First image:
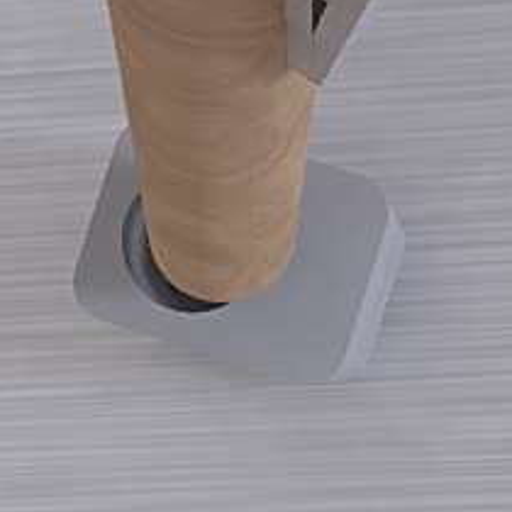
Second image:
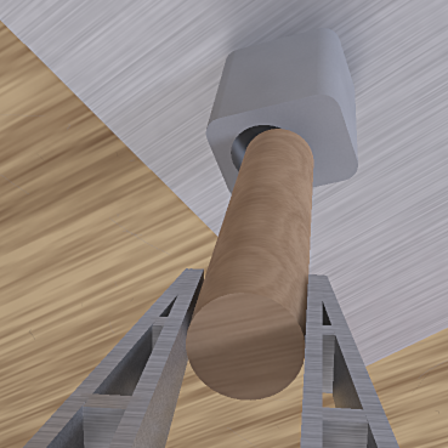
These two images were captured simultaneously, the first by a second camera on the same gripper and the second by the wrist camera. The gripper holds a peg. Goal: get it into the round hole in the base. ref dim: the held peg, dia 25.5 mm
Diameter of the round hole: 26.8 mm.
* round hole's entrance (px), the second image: (265, 154)
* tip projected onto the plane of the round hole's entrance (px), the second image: (280, 145)
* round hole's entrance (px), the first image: (193, 239)
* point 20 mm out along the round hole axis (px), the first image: (171, 228)
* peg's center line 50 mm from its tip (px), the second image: (268, 217)
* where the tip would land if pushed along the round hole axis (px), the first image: (232, 237)
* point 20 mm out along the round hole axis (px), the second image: (261, 186)
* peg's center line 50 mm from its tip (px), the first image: (220, 124)
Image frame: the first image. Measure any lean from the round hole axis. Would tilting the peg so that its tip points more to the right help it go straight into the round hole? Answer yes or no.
yes
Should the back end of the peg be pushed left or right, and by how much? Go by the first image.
Left, 9°
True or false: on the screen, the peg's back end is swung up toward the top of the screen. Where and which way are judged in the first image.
True
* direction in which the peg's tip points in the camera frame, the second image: [0.06, -0.23, 0.97]
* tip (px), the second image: (278, 162)
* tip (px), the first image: (222, 231)
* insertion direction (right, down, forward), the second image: [0.07, -0.48, 0.88]
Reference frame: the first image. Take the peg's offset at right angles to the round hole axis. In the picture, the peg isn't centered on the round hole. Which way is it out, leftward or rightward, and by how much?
Rightward, 7.2 mm
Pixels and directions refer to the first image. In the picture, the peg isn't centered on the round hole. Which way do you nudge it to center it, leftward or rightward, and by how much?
Leftward, 7.2 mm
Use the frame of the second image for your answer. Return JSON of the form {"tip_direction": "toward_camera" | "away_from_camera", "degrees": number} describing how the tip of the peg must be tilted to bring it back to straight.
{"tip_direction": "toward_camera", "degrees": 15}
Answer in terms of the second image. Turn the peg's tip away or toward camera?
toward
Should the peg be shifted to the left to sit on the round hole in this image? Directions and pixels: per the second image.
Yes
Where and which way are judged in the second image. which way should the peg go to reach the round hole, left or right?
left
